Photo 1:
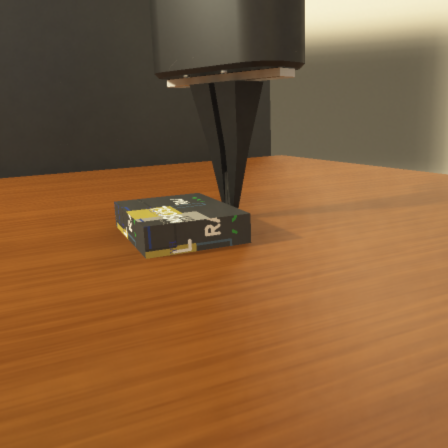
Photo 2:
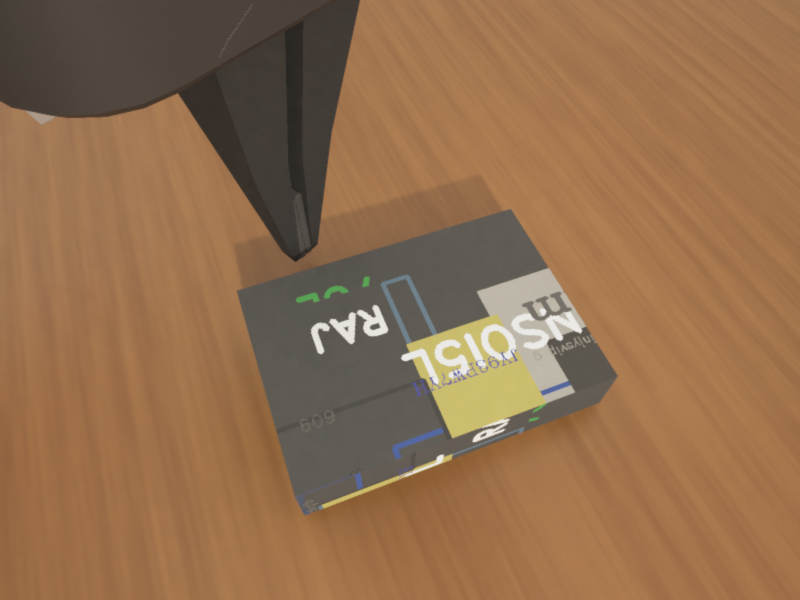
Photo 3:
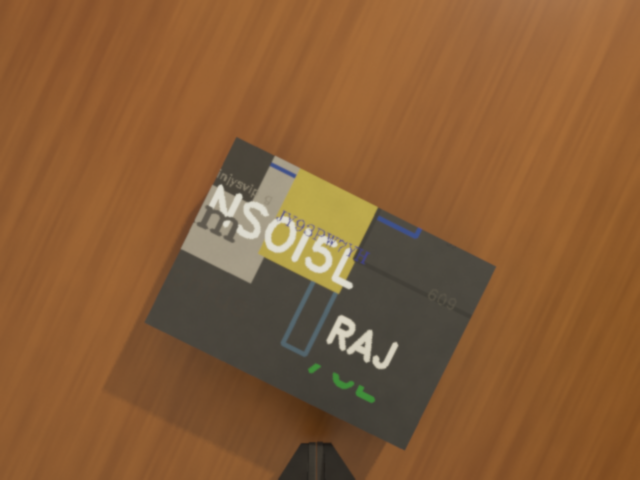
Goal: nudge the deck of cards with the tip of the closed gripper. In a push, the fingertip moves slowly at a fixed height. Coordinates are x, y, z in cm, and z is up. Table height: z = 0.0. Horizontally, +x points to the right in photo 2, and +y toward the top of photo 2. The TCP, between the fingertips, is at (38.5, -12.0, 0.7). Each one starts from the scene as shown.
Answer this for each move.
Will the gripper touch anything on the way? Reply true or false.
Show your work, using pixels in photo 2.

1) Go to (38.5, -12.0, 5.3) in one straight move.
Path of the gripper's tip: (300, 250) to (277, 146)
Height above the table: 0.7 cm to 5.3 cm
Nothing is in the way.
Answer: false

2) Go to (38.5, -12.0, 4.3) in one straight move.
Path of the gripper's tip: (300, 250) to (283, 172)
Height above the table: 0.7 cm to 4.3 cm
Nothing is in the way.
Answer: false
